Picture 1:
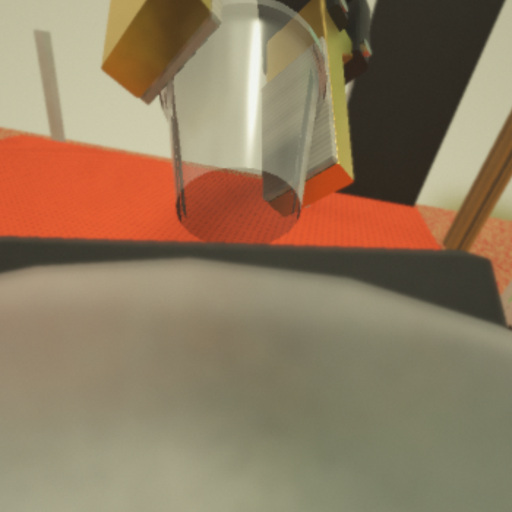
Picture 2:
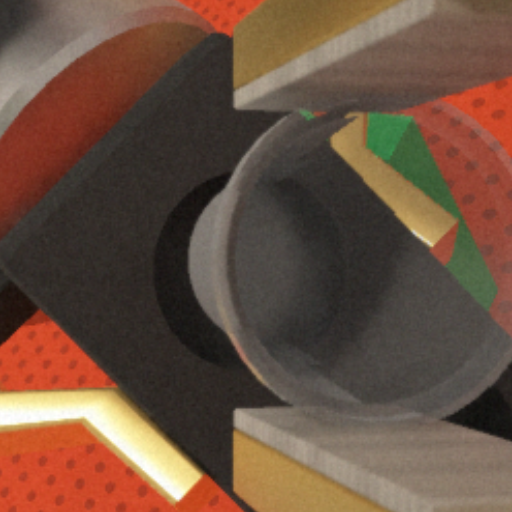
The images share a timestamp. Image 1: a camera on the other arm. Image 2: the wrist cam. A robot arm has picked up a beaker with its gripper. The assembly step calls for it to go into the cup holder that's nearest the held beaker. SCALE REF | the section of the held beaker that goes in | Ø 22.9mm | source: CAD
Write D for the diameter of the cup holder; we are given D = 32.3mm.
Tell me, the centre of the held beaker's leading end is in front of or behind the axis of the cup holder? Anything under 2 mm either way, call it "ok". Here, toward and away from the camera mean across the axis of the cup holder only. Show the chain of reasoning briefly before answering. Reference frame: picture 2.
Picture 2: leading end at x=271, y=260, cup holder at x=251, y=270
Picture 1: leading end at x=237, y=214, cup holder at x=218, y=336
Let g be the gap along the axis, d the offset away from picture 2's camera, and s the offset downward in picture 2
s ≈ -1.6 mm
In picture 2 it looks 2.6 mm out along the axis: 0.36 g + 0.93 d + 0.01 s = 2.6
In picture 1 it looks 22.7 mm out along the axis: 0.95 g - 0.24 d - 0.22 s = 22.7
Solving: g = 22.1 mm, d = -5.7 mm
=> in front
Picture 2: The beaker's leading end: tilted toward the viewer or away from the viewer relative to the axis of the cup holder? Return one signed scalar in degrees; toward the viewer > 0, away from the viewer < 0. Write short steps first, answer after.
Leading end at x=271, y=260
30 mm back along its center line: x=383, y=258
If it were straight, that would be at x=388, y=260
The difference has a component of 5.7 px toward the viewer
At about 9.34 px/mm, that's 5.7 / 9.34 = 0.6 mm
Its rear end leans asin(0.6 / 30) = 1° that way, so its leading end points away from the viewer
=> -1
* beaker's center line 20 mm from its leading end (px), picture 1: x=240, y=130
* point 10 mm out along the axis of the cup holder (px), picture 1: x=219, y=286
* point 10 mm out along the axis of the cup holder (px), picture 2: x=276, y=271
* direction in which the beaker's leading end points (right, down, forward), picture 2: [-0.12, 0.01, 0.99]
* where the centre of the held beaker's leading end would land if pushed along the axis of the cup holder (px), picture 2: x=216, y=260
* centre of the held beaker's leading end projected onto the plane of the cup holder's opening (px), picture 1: x=235, y=326
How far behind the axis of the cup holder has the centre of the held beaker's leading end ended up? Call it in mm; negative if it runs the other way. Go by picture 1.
-5.3
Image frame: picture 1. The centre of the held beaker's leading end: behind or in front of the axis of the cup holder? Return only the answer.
in front
